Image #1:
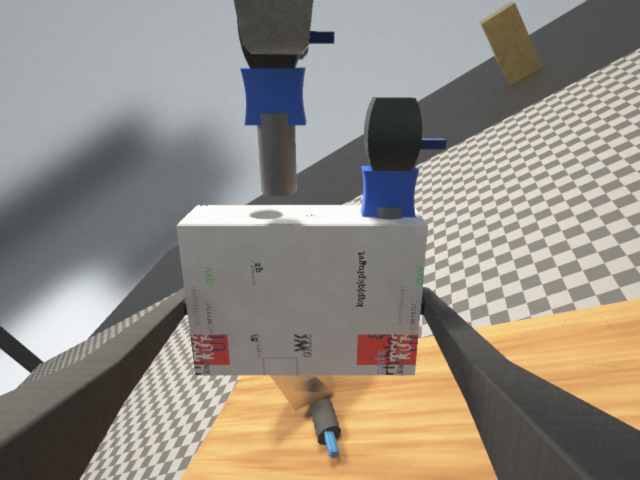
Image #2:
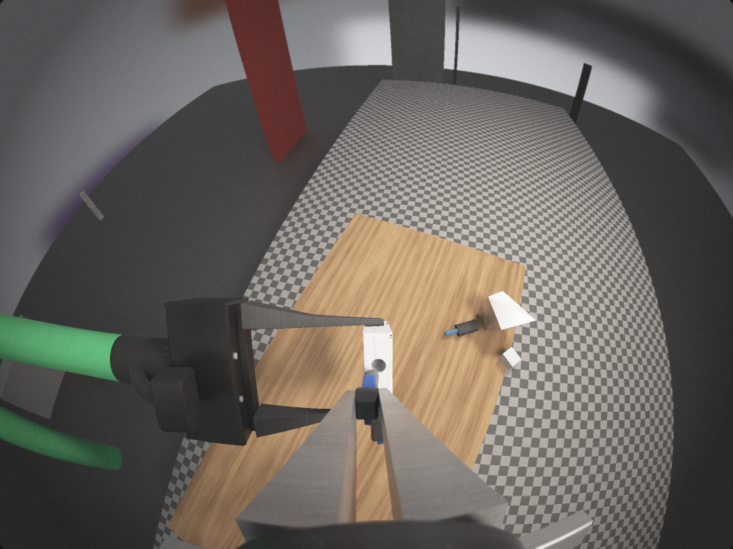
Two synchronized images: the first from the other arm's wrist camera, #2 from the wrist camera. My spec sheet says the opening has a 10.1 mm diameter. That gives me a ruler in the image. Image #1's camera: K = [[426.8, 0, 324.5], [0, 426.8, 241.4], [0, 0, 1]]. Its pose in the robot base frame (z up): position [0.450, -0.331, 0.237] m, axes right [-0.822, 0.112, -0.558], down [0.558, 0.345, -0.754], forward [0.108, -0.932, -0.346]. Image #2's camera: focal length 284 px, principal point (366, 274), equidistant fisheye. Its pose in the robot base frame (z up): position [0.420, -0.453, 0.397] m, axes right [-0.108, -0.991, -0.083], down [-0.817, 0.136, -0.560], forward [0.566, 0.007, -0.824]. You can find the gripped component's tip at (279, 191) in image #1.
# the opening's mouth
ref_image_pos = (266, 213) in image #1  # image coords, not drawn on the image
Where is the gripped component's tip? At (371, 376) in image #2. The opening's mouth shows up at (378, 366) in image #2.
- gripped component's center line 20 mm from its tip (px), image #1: (275, 115)
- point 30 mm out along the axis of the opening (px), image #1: (261, 105)
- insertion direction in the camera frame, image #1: [0.00, 0.94, 0.35]
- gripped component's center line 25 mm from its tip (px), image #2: (369, 391)
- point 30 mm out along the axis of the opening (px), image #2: (379, 382)
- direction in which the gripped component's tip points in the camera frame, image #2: [0.07, 0.00, 1.00]
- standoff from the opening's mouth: 7.8 mm
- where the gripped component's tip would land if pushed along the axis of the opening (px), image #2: (371, 372)
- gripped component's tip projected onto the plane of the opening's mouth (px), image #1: (280, 218)

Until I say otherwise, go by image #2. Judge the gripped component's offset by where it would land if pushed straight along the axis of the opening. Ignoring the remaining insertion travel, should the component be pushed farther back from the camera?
No.

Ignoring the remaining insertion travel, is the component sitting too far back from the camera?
Yes.

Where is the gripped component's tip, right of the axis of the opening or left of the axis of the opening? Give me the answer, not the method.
left

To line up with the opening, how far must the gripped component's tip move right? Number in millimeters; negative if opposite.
4.9

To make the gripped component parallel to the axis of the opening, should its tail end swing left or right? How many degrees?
4 degrees right
